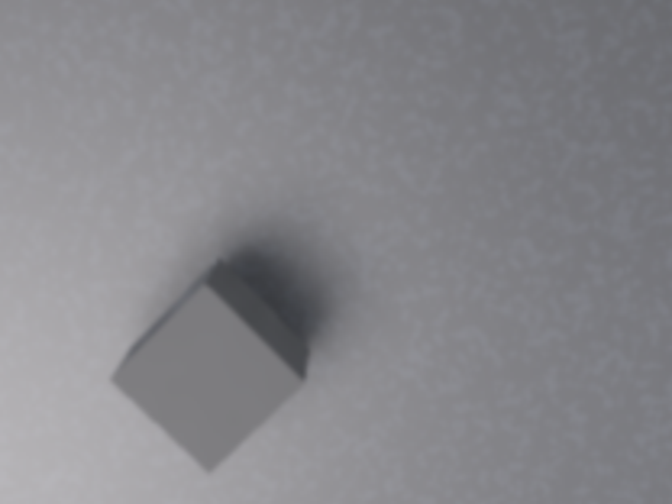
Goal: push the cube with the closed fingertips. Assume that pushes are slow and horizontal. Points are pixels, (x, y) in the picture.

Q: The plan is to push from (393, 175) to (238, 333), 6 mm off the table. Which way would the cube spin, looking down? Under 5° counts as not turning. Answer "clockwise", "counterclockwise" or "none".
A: none
